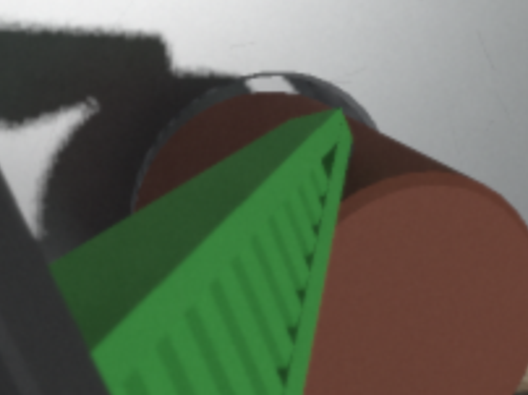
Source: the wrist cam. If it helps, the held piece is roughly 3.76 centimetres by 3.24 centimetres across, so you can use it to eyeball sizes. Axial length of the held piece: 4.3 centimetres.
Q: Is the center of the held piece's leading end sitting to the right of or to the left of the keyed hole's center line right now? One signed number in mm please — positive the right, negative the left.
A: -4.0

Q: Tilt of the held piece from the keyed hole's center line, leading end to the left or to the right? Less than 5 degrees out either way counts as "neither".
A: neither

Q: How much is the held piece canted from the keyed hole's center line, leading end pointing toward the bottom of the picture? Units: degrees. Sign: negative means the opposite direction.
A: 2

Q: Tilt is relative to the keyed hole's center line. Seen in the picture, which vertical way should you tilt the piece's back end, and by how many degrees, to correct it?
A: Down, 2°

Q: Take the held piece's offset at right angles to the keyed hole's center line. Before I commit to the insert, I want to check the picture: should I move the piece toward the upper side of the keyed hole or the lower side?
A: Move it toward the lower side in the picture.

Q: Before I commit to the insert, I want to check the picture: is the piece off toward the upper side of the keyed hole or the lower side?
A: It's off toward the upper side in the picture.

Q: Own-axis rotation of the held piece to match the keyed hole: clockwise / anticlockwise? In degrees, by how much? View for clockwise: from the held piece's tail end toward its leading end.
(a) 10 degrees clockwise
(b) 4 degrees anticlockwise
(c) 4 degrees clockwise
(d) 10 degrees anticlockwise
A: d

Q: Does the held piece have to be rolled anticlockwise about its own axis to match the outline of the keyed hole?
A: Yes

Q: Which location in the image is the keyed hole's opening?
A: (267, 203)

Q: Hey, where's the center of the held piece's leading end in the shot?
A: (258, 214)

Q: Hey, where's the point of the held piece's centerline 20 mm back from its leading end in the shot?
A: (321, 261)

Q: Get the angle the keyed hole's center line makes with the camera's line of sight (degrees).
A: 28

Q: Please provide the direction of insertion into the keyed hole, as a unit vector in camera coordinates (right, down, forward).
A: [-0.54, -0.23, 0.81]

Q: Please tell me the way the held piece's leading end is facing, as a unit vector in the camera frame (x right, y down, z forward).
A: [-0.55, -0.19, 0.81]

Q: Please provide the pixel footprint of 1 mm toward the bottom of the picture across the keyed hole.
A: 7.0

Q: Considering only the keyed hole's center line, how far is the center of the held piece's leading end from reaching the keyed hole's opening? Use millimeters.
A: 7.6 mm

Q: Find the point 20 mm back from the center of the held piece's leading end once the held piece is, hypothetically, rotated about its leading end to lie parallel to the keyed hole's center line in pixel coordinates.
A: (319, 267)

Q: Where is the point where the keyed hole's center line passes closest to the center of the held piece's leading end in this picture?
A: (289, 221)

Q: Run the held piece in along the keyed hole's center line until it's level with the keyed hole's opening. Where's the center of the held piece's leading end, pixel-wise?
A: (237, 196)
